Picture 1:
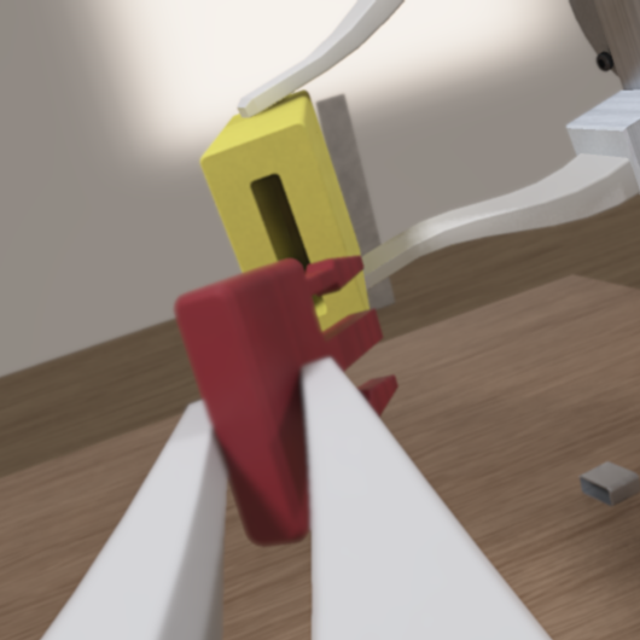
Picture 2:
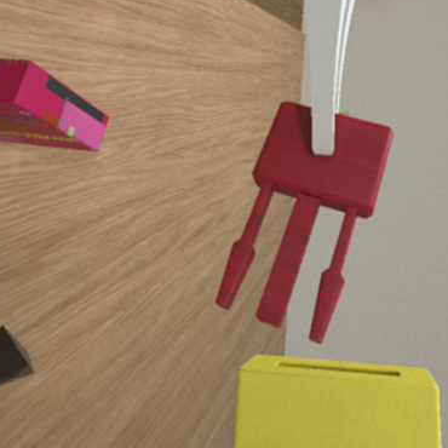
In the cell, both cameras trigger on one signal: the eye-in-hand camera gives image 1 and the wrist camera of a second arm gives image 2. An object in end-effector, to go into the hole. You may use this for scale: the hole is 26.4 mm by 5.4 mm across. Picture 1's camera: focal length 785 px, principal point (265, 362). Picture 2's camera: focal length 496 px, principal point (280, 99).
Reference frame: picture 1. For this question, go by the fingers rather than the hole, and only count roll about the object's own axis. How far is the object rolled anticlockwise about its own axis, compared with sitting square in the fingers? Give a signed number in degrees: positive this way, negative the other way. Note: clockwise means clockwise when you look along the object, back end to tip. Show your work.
Across its tip, its midline runs from (347, 258) to (385, 391)
Square in the fingers, that would run from (344, 259) to (388, 390)
So it's rolled about 3° clockwise
Final answer: -3

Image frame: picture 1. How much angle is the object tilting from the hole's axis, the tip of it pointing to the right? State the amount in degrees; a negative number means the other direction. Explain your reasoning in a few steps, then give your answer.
Tip at (366, 325)
50 mm back along its center line: (242, 418)
If it were straight, that would be at (392, 497)
The difference has a component of 147.7 px to the left
At about 9.2 px/mm, that's 147.7 / 9.2 = 16.1 mm
Its back end leans asin(16.1 / 50) = 19° that way, so its tip points to the right
Final answer: 19

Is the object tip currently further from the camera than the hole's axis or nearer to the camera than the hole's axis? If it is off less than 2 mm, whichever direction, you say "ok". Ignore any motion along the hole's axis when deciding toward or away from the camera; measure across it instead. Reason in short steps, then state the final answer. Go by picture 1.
Picture 1: tip at (366, 325), hole at (289, 249)
Picture 2: tip at (267, 323), hole at (337, 368)
Let g be the gap along the axis, d the offset away from picture 1's camera, and s the offset to the right in picture 1
s ≈ 12.6 mm
In picture 1 it looks 10.9 mm out along the axis: 0.28 g + 0.95 d - 0.16 s = 10.9
In picture 2 it looks 7.3 mm out along the axis: 0.98 g + 0.06 d - 0.17 s = 7.3
Solving: g = 9.0 mm, d = 11.0 mm
Final answer: Further

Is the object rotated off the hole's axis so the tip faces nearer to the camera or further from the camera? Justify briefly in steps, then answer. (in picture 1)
Tip at (366, 325)
50 mm back along its center line: (242, 418)
If it were straight, that would be at (392, 497)
The difference has a component of 65.4 px nearer to the camera
At about 7.89 px/mm, that's 65.4 / 7.89 = 8.3 mm
Its back end leans asin(8.3 / 50) = 10° that way, so its tip points further from the camera
Final answer: Further
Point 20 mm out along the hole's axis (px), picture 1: (285, 288)
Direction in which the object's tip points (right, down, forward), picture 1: [0.39, -0.25, 0.89]
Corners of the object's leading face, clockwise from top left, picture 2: (214, 302), (321, 341), (321, 345), (218, 306)
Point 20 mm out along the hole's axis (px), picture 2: (338, 269)
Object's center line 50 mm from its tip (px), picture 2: (334, 123)
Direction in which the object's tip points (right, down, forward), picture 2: [-0.33, 0.80, -0.49]
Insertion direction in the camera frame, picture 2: [-0.05, 0.95, -0.31]
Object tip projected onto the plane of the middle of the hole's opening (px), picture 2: (264, 371)
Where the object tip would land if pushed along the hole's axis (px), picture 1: (364, 306)
